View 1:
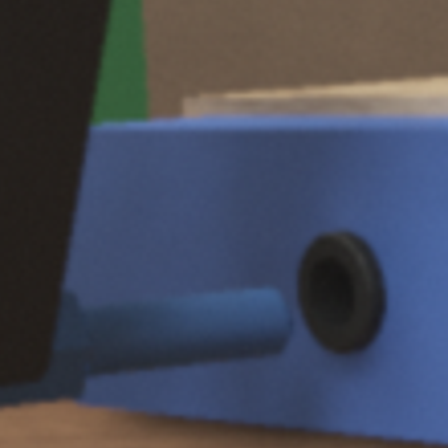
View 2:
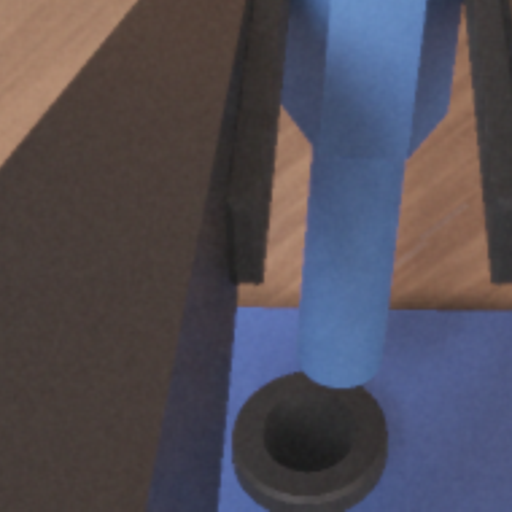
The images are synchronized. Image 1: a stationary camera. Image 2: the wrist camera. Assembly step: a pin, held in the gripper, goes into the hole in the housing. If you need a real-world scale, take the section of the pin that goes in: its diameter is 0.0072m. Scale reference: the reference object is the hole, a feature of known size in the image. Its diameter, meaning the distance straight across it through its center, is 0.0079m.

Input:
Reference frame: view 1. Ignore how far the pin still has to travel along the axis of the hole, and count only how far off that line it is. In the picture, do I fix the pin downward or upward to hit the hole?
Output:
Fix it upward in the picture.

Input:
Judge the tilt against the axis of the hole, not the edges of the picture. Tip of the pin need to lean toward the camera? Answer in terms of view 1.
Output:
No

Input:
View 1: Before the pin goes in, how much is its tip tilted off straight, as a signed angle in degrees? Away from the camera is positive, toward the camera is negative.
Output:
-4.7°

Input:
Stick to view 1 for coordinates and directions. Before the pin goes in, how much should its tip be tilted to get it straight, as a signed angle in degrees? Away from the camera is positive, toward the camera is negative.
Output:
+4.7°

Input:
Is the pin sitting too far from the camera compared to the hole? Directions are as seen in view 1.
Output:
Yes
